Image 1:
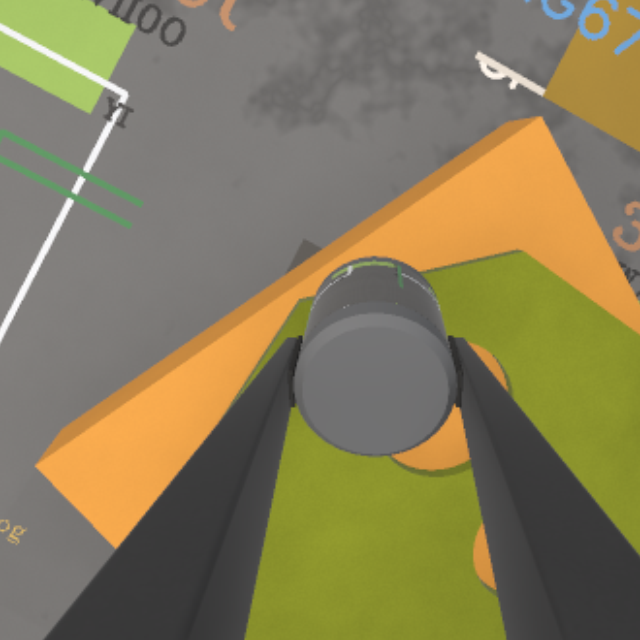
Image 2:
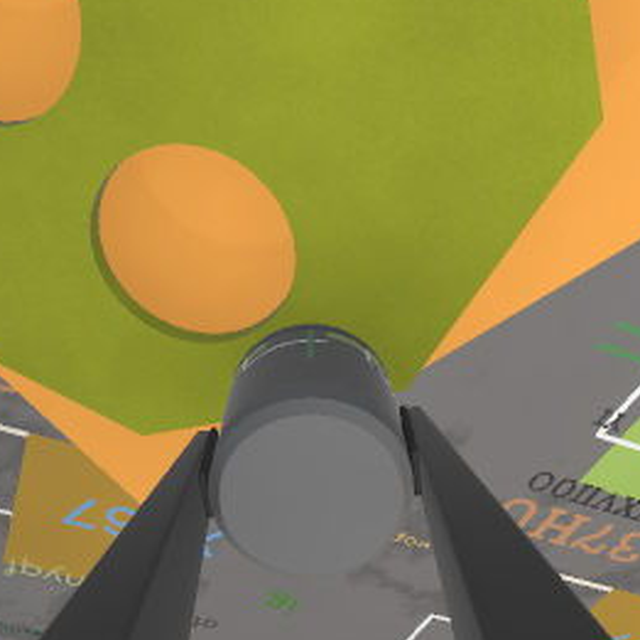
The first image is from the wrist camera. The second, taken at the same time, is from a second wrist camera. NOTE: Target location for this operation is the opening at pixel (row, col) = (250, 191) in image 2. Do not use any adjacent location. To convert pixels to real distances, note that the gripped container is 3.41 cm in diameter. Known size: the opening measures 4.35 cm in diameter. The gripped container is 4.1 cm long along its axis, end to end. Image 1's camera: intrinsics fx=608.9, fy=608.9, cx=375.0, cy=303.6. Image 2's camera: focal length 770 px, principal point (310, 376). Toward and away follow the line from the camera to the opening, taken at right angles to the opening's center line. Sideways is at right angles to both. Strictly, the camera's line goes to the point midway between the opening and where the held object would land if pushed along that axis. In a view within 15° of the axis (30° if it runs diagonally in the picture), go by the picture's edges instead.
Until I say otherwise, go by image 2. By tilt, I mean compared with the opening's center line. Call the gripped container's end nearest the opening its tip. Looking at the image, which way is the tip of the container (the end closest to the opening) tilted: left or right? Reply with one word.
left

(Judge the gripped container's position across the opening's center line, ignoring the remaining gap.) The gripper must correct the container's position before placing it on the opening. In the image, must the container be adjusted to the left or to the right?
To the left

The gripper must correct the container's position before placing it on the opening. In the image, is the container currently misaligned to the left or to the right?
To the right

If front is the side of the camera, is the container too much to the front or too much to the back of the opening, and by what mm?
Too much to the back, 15.1 mm.

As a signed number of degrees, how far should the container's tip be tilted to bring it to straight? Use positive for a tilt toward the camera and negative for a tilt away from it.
+14°
